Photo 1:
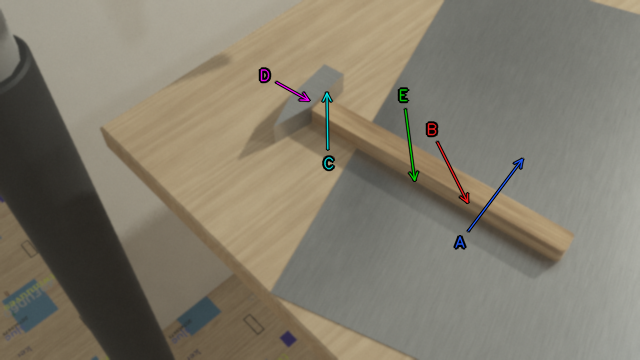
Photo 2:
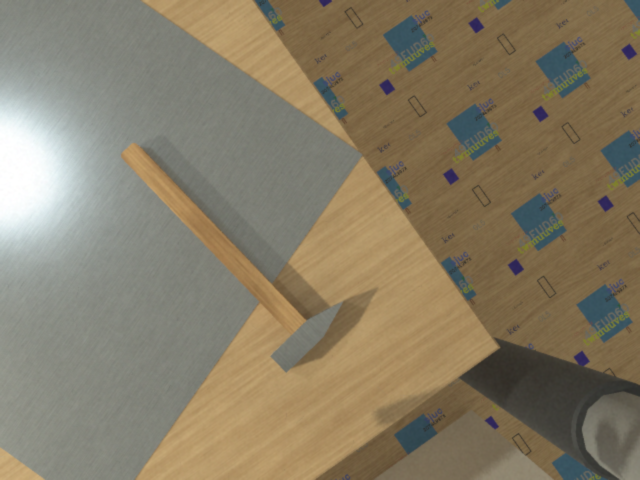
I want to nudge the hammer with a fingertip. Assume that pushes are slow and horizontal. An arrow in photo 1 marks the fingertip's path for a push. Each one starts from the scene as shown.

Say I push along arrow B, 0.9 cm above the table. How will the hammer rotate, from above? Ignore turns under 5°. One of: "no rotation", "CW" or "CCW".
CW

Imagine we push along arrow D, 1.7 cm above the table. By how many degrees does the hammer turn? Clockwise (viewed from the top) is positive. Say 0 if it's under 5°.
0
